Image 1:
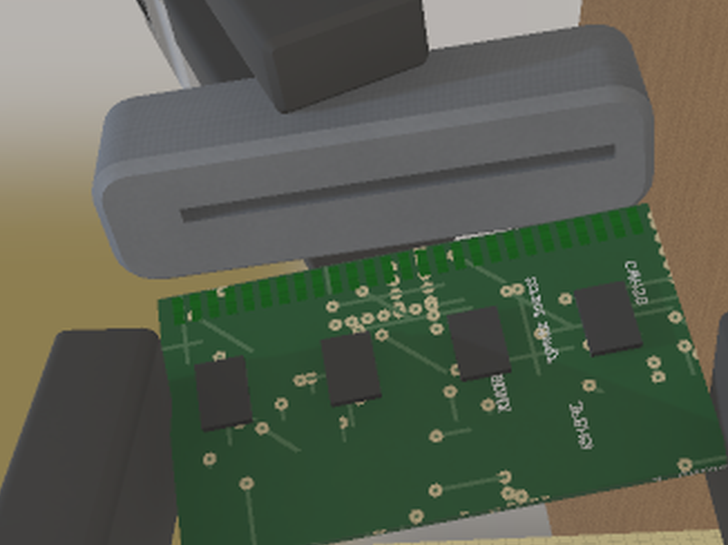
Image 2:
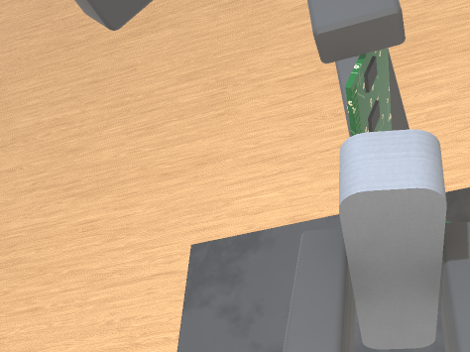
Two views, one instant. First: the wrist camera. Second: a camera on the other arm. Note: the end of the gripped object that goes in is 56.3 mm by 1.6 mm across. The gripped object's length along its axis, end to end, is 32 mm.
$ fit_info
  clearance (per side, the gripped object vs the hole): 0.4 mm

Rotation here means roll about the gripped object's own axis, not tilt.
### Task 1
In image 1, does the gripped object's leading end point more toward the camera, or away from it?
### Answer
Away
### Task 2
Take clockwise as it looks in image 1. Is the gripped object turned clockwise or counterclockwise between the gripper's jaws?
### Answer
Counterclockwise
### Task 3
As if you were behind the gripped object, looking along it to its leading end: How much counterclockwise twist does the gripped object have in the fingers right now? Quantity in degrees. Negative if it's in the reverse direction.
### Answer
2.8
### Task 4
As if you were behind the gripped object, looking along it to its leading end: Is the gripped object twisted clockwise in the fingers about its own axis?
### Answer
No
